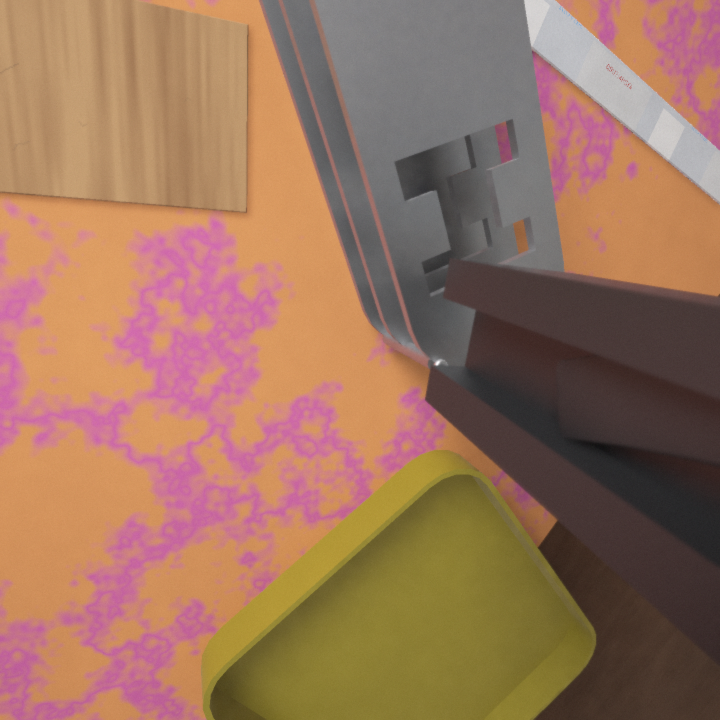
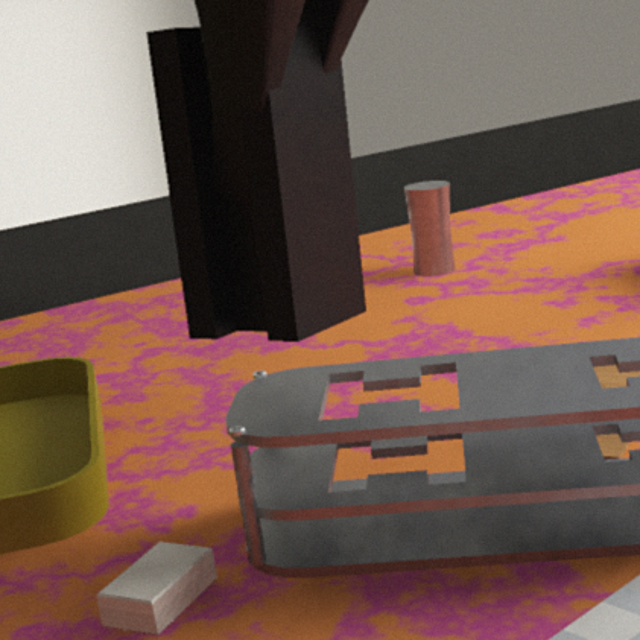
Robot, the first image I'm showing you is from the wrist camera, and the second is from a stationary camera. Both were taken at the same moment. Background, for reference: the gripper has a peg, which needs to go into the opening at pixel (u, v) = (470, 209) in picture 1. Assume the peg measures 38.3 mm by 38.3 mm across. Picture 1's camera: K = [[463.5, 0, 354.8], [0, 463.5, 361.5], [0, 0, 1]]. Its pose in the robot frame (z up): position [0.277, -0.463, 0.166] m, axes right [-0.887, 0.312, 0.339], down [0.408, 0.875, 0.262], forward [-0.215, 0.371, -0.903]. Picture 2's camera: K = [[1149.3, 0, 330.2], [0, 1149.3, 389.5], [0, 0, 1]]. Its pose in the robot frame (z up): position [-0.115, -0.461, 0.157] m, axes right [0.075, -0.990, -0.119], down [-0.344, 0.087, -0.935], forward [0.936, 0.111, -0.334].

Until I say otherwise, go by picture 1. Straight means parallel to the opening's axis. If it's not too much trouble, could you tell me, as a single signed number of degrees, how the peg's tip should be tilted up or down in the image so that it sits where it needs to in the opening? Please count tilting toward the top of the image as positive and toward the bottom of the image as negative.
-2°
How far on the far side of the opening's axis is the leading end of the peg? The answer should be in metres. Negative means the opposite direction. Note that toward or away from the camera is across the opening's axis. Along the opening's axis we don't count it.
0.0043
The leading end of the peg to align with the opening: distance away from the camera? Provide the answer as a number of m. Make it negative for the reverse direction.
-0.0043
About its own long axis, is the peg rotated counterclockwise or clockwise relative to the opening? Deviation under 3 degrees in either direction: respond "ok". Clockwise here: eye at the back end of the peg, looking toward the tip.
clockwise
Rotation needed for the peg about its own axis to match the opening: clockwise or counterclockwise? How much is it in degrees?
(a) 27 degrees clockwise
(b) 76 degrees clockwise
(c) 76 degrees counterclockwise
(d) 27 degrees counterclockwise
d
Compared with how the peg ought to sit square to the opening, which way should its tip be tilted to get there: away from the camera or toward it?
Toward it
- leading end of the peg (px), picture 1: (499, 336)
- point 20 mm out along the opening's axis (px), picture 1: (515, 207)
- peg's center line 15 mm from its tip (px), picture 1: (533, 351)
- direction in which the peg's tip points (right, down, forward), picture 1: [-0.27, -0.29, 0.92]
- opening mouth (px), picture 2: (390, 389)
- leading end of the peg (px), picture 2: (279, 324)
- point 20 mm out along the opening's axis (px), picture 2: (383, 324)
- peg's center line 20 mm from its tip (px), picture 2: (271, 258)
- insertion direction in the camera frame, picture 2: [0.12, 0.93, 0.33]
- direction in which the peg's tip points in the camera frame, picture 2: [0.11, 0.96, 0.26]
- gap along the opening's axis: 0.0193 m
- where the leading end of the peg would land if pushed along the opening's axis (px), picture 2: (287, 385)
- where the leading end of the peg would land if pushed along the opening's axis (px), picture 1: (461, 323)
